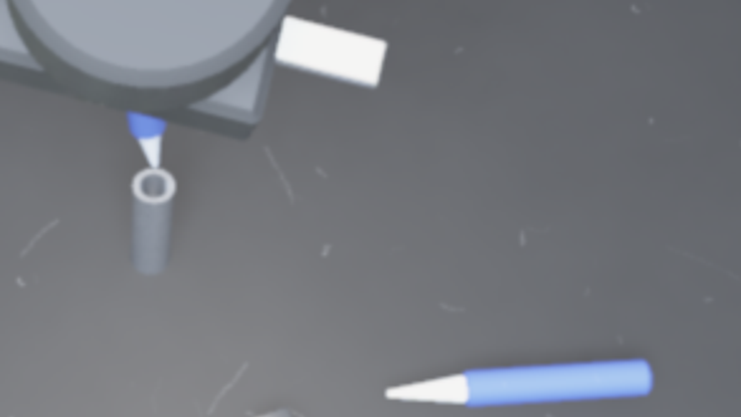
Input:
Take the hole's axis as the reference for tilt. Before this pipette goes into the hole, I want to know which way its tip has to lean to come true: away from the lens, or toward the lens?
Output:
Toward the lens
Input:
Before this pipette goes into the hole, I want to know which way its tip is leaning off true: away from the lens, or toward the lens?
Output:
Away from the lens
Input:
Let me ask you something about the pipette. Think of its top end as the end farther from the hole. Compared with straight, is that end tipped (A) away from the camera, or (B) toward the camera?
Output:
B
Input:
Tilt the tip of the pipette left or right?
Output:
Left
